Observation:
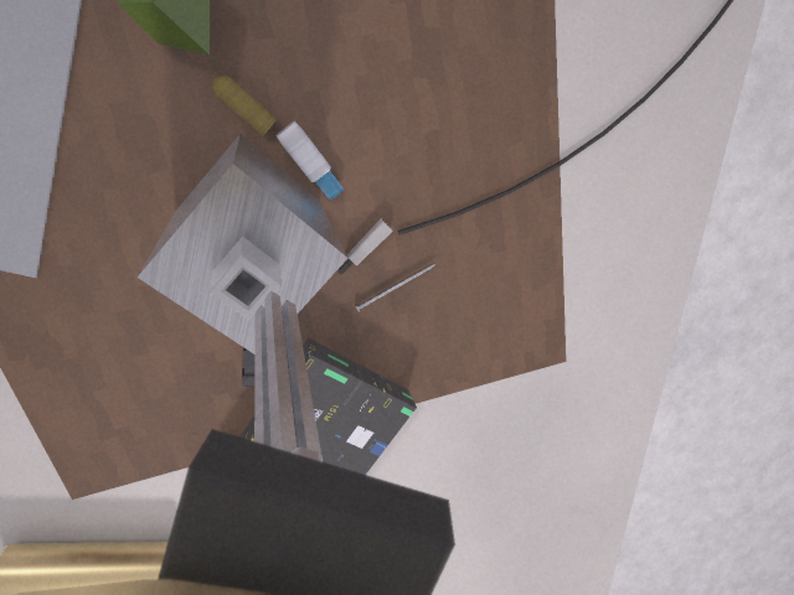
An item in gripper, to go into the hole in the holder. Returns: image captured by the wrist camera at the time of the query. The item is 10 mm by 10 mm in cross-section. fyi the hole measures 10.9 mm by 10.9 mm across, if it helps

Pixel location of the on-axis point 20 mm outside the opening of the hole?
[244, 309]
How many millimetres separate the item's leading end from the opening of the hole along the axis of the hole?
26.1 mm
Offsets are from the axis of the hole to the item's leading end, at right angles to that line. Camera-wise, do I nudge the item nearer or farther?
farther
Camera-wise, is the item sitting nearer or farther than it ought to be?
nearer
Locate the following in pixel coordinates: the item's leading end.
[275, 309]
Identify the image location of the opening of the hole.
[245, 289]
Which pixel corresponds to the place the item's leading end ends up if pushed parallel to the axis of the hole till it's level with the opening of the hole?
[273, 282]
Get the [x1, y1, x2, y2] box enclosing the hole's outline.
[225, 270, 266, 307]
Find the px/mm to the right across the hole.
2.7
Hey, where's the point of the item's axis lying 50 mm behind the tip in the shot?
[281, 382]
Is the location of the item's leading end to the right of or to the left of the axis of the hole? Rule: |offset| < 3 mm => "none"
Right
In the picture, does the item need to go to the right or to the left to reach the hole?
It needs to go to the left.
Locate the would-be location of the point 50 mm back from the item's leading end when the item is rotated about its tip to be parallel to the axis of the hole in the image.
[281, 382]
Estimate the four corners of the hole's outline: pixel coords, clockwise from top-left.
[243, 270], [266, 287], [248, 307], [225, 291]
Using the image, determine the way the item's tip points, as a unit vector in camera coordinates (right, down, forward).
[-0.24, -0.37, 0.90]
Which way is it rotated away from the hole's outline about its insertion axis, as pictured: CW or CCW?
CCW
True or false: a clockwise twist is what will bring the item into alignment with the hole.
True
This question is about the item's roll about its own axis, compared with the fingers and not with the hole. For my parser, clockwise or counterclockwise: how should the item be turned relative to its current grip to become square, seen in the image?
counterclockwise
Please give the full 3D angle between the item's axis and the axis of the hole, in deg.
0 deg
